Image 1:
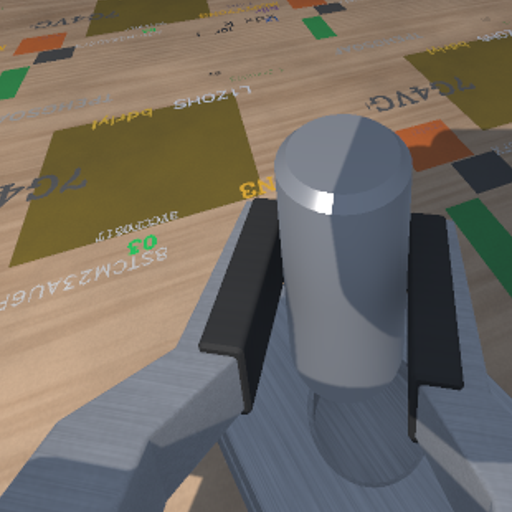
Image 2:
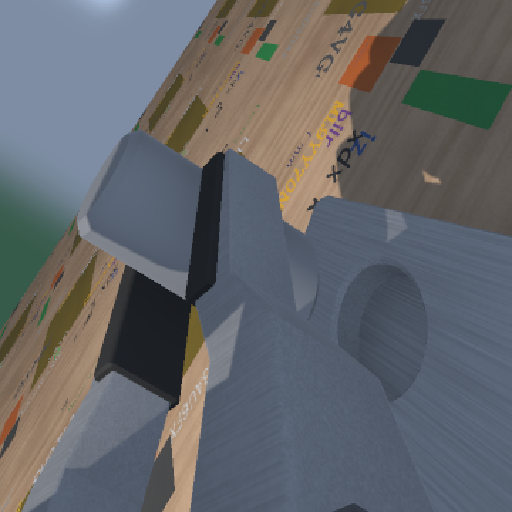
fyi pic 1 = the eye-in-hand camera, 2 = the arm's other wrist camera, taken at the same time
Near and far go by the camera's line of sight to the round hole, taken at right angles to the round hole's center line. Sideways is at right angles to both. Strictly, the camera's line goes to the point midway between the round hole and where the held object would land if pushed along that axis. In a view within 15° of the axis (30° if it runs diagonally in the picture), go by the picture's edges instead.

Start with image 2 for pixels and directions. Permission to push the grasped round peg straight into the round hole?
No. Shift the grasped round peg 3.7 mm toward the top of the picture and 3.0 mm nearer to the camera. Then slide it straight in.
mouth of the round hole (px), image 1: (369, 402)
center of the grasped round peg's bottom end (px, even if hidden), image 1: (346, 341)
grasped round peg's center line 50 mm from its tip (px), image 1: (342, 150)
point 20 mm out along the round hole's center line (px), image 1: (369, 342)
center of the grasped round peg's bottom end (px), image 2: (288, 289)
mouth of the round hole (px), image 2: (373, 322)
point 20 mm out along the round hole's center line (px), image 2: (303, 277)
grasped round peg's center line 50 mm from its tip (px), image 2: (105, 175)
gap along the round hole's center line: 20.4 mm
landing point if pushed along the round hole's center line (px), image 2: (360, 334)
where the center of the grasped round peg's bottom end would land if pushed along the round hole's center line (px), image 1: (348, 402)
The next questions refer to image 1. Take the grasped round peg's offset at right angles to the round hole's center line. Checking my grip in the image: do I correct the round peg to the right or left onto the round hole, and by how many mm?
Right, 4.7 mm
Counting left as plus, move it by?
-4.7 mm
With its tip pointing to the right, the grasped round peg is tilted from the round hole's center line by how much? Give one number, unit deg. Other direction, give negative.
-1
